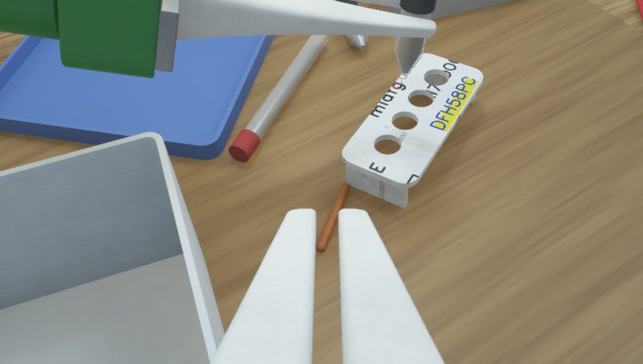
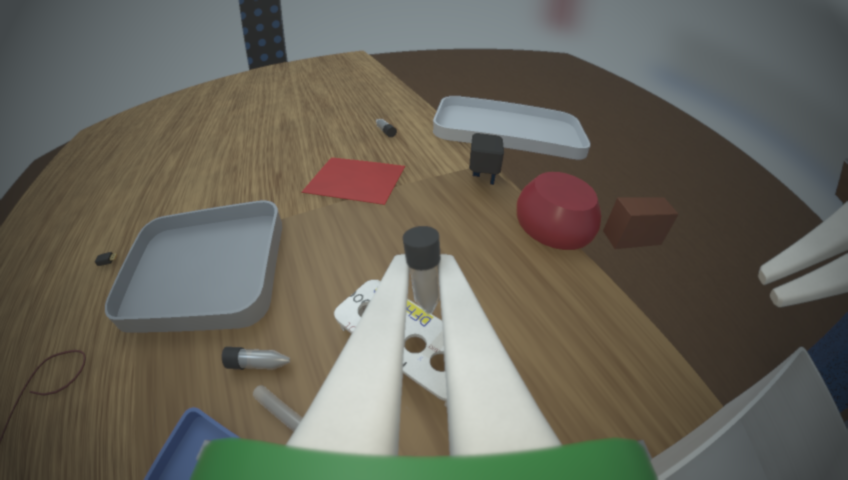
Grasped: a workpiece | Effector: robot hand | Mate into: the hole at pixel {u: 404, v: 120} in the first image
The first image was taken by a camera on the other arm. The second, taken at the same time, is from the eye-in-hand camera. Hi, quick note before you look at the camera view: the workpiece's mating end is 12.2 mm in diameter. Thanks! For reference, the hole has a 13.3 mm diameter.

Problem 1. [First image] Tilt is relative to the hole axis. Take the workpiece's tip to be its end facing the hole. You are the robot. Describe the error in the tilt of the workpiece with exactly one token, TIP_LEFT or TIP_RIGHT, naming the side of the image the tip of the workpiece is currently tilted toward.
TIP_LEFT
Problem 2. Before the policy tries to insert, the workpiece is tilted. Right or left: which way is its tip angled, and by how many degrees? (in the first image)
Left, 6 degrees
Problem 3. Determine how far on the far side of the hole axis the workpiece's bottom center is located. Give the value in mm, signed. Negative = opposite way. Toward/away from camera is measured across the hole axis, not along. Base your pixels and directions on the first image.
-7.2
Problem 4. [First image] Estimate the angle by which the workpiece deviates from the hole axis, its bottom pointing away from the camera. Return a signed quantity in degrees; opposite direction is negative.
-8
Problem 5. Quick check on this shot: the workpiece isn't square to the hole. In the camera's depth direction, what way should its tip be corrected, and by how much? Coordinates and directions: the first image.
Away from the camera, 8°
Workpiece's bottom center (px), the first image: (404, 73)
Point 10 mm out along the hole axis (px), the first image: (405, 105)
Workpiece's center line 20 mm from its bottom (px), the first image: (412, 34)
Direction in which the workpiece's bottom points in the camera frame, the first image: [-0.07, 0.73, 0.68]
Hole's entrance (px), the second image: (415, 343)
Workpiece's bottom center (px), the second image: (429, 312)
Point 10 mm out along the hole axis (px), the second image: (415, 334)
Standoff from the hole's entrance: 36.0 mm
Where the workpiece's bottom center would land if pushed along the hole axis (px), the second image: (427, 348)
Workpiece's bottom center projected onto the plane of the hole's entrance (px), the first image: (401, 130)
